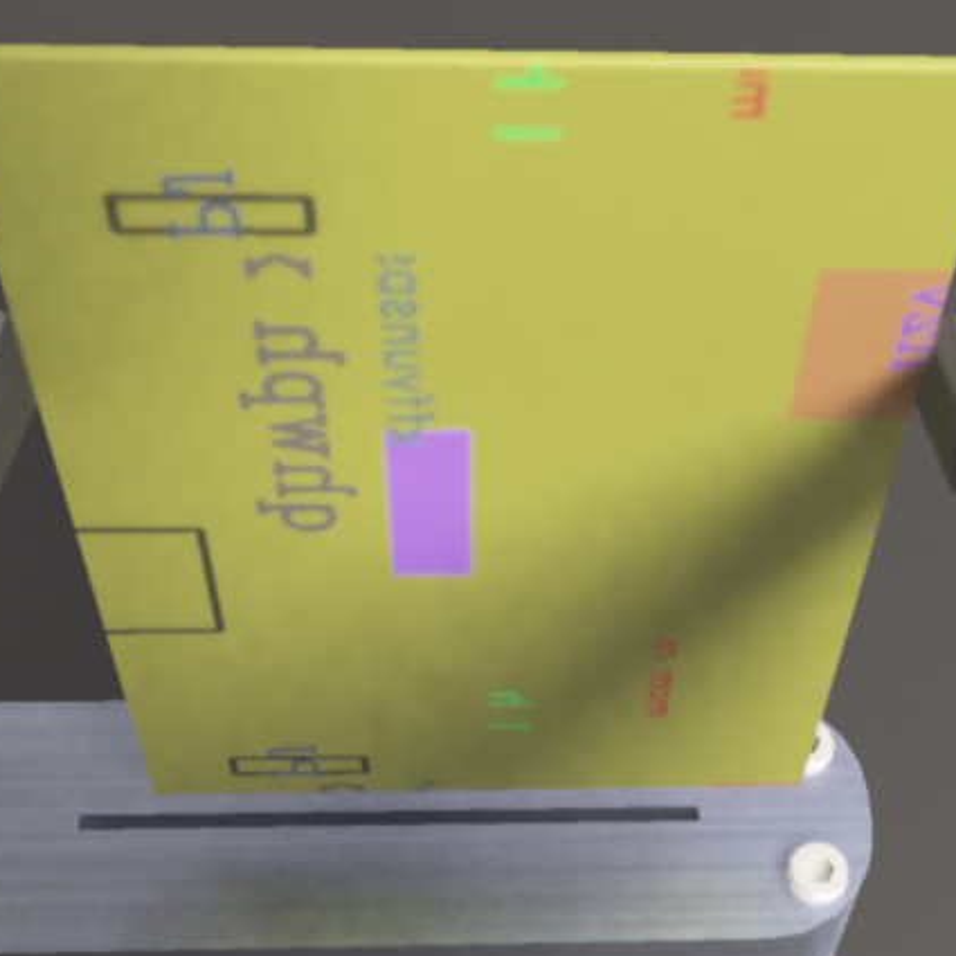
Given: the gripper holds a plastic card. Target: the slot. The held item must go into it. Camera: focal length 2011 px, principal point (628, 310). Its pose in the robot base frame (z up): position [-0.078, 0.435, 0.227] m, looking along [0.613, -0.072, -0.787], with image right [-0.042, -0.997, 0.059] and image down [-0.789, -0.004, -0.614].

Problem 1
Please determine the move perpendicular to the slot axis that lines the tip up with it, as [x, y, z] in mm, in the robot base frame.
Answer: [2.0, 7.9, 0.0]
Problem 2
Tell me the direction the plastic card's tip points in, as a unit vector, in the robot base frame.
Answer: [0.00, 0.00, -1.00]
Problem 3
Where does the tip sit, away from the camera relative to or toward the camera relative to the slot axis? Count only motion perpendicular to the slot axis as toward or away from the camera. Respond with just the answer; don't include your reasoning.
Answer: toward
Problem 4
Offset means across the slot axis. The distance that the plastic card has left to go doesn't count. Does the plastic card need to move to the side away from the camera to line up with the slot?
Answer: Yes
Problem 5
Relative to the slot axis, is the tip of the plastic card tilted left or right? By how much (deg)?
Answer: 0.0°
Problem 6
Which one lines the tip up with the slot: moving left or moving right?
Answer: left
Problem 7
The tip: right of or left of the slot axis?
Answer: right
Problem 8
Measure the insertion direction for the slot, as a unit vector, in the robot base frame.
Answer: [0.00, 0.00, -1.00]
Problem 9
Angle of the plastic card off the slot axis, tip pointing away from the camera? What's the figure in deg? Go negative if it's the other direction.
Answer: 0.0
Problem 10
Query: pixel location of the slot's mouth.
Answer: (392, 817)
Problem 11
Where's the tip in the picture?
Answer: (481, 786)
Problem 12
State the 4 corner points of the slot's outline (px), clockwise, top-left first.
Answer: (90, 814), (688, 806), (689, 821), (88, 830)
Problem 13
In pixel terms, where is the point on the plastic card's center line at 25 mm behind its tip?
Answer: (482, 642)
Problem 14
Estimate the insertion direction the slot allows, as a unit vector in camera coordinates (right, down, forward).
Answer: [-0.06, 0.61, 0.79]
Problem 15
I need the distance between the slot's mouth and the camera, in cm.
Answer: 18.5 cm
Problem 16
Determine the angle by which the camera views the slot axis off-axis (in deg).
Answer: 23.9
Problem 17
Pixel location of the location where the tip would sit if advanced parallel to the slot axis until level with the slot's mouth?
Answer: (481, 838)
